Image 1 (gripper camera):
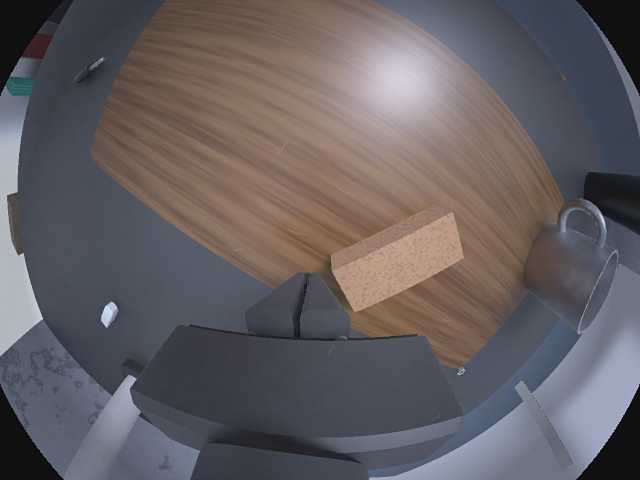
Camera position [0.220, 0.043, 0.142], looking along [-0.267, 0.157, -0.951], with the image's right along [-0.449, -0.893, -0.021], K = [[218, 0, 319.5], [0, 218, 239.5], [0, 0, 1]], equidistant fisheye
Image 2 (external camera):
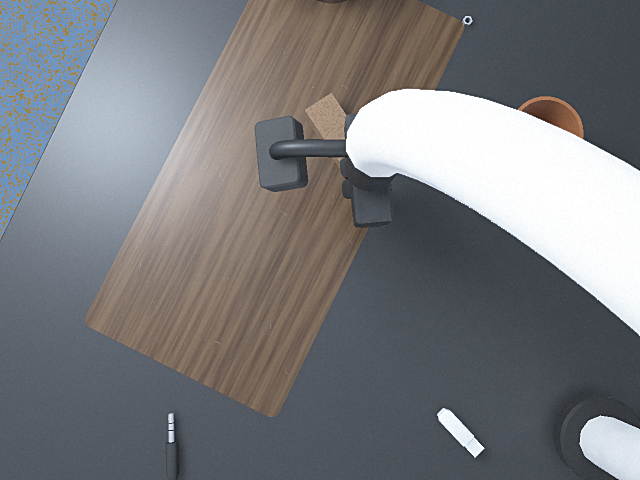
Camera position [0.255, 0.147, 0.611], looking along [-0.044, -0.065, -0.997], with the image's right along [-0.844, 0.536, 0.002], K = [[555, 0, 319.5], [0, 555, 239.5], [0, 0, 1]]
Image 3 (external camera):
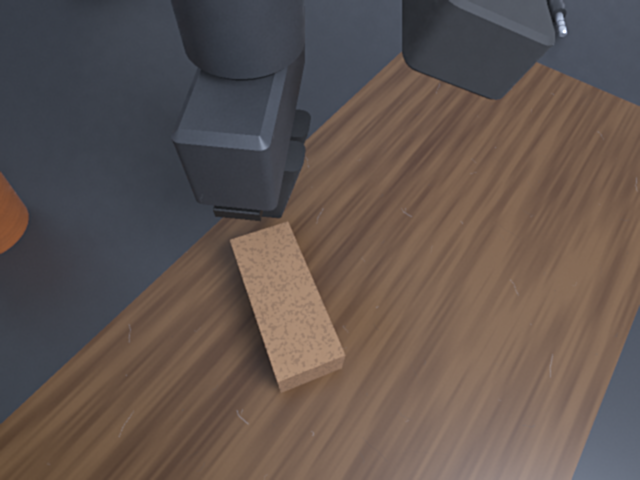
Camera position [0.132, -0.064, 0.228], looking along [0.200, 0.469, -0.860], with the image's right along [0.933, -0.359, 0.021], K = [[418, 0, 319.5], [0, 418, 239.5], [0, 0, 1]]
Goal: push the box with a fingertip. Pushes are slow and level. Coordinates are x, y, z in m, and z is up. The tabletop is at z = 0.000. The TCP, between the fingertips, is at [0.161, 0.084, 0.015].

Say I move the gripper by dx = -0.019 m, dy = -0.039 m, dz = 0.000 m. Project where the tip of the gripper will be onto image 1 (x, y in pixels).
[373, 281]

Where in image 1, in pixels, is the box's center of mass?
[398, 257]

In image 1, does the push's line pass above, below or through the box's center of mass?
Below it

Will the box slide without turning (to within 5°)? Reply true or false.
false

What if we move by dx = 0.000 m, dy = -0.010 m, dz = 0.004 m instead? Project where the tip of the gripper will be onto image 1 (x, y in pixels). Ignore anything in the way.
[321, 280]
